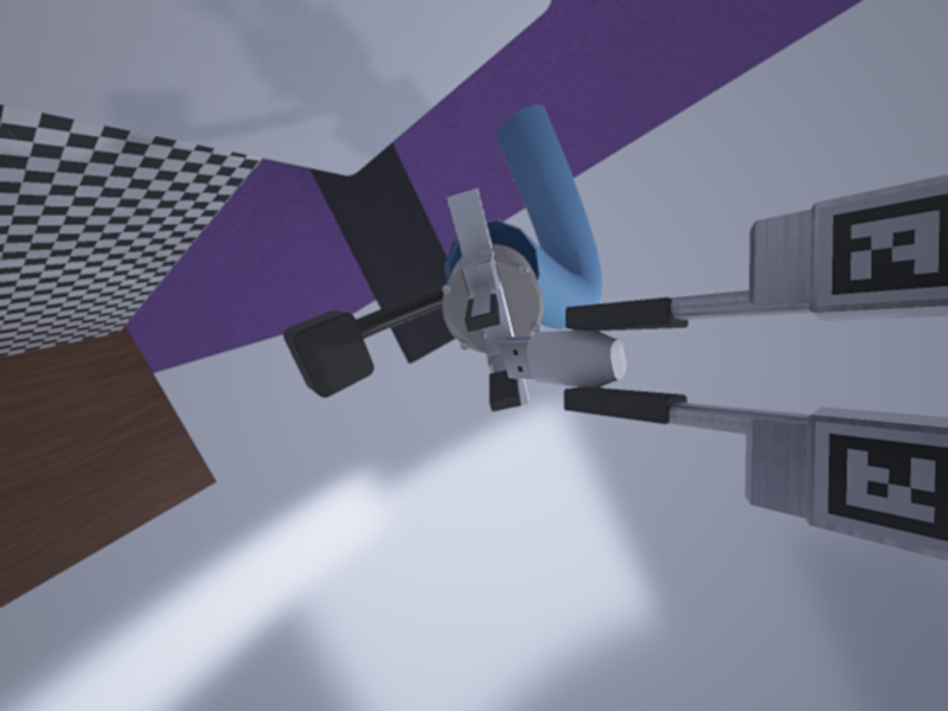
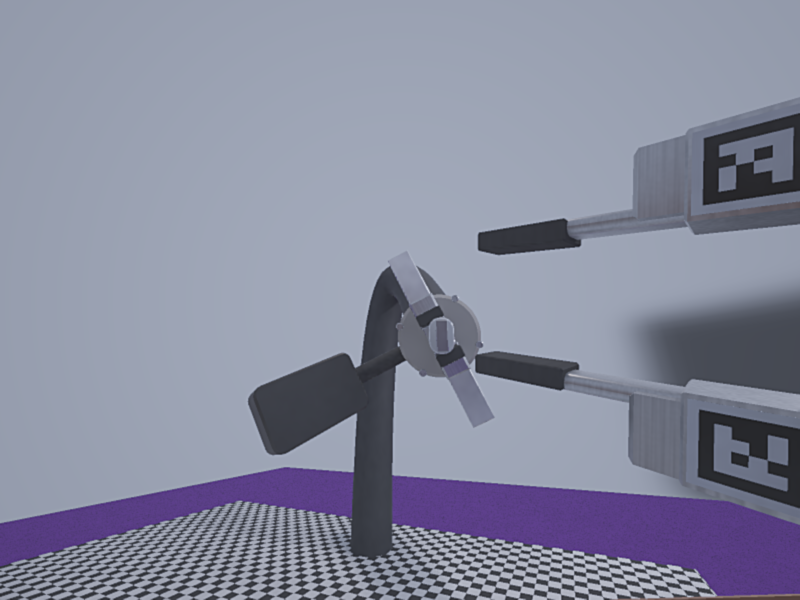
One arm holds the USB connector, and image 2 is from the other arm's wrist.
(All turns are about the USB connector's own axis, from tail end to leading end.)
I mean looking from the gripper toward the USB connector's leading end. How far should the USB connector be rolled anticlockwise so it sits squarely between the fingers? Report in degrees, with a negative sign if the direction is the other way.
-25

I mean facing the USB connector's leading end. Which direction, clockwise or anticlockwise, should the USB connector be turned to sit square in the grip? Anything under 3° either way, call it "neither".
anticlockwise

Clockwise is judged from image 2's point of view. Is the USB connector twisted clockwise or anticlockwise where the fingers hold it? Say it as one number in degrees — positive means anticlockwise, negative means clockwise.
-25

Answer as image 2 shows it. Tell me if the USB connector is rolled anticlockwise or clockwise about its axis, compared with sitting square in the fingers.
clockwise
